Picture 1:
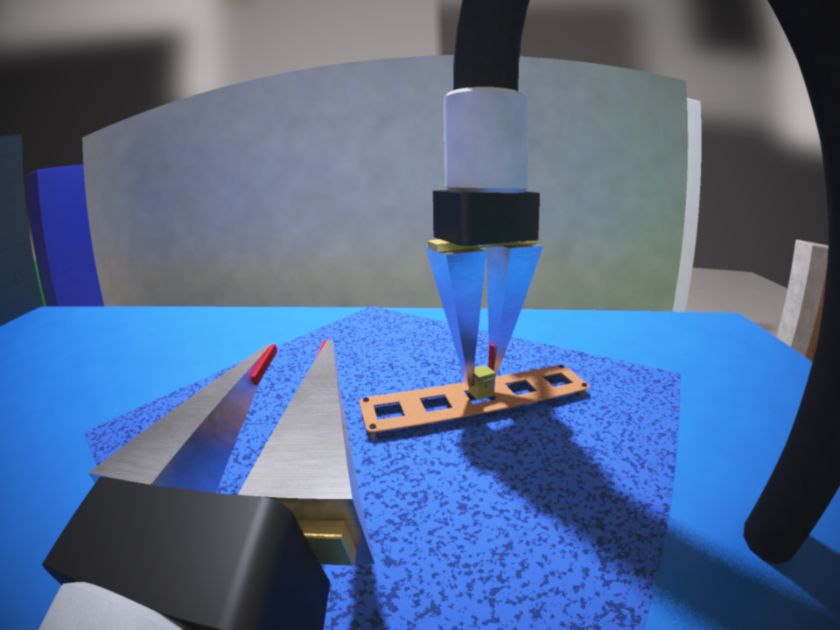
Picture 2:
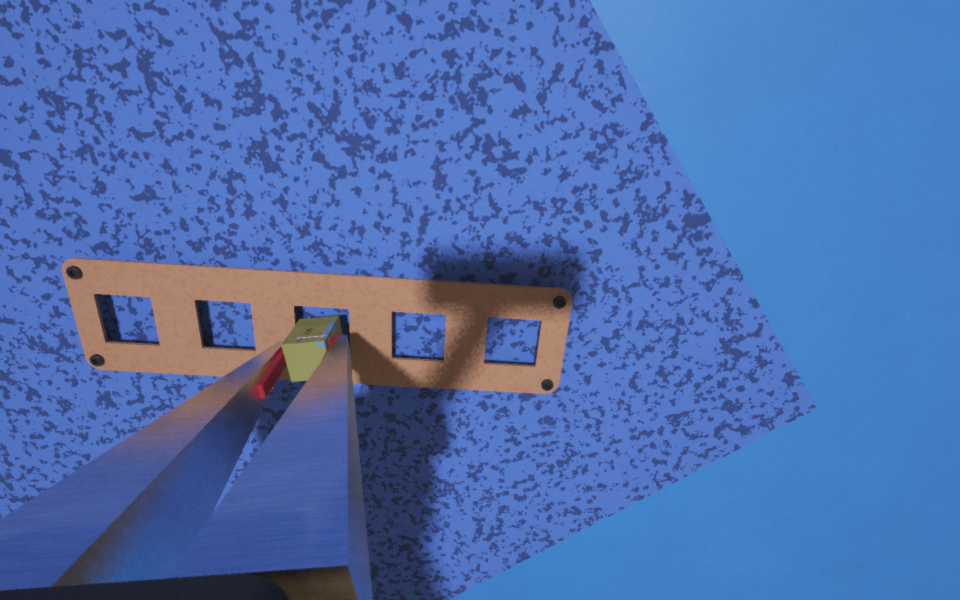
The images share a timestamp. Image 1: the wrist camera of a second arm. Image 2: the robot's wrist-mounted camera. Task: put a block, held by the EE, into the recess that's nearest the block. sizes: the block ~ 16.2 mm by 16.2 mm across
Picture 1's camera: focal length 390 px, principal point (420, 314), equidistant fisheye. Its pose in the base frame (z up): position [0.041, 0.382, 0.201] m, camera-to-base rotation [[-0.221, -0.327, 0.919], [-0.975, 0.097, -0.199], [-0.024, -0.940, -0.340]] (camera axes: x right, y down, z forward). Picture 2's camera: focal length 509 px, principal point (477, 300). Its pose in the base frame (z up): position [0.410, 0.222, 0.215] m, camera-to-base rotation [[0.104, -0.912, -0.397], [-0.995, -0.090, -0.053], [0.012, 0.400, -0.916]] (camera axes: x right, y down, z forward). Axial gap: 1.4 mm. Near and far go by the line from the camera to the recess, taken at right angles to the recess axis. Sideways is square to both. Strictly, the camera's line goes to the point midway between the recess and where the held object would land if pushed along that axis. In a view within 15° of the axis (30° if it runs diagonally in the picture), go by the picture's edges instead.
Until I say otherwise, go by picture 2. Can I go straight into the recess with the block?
No. Roll the block 9° clockwise, as seen from its rear end. Then push it straight in.
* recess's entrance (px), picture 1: (480, 395)
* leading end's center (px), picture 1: (481, 393)
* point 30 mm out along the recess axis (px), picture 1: (481, 364)
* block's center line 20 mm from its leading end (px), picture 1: (482, 373)
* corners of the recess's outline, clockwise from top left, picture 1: (463, 390), (487, 386), (497, 399), (472, 404)
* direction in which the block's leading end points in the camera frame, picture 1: [0.02, 0.94, 0.34]
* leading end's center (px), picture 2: (323, 334)
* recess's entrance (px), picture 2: (322, 331)
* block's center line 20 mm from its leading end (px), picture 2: (309, 358)
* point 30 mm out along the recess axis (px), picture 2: (300, 369)
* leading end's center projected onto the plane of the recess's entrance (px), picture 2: (324, 333)
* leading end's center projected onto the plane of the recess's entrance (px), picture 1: (481, 395)
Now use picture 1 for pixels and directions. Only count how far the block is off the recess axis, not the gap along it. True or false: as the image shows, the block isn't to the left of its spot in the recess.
True
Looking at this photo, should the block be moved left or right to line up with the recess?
It should be moved left.
